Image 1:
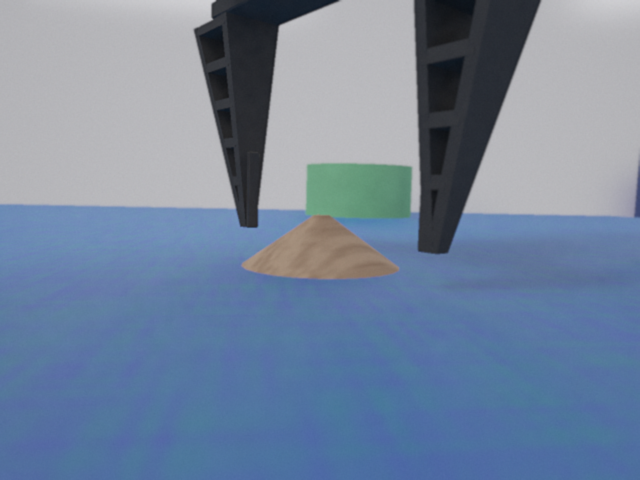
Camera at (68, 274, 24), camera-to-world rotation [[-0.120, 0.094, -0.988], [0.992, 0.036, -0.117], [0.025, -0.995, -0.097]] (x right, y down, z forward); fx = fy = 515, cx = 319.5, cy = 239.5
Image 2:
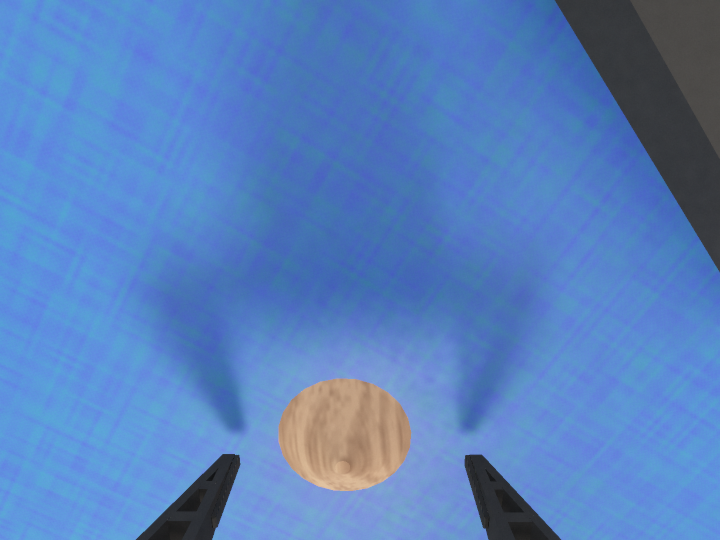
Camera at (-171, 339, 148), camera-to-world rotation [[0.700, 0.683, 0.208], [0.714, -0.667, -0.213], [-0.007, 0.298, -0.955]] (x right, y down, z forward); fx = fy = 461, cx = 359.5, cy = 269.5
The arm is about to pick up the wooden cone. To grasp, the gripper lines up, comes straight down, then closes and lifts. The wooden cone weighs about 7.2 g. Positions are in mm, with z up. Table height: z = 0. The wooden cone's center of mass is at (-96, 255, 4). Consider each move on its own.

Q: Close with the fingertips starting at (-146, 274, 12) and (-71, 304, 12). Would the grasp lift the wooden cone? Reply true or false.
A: false

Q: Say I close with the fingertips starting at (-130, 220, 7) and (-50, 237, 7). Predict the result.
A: The fingers miss it, and close on air.

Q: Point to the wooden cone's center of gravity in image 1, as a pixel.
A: (320, 251)
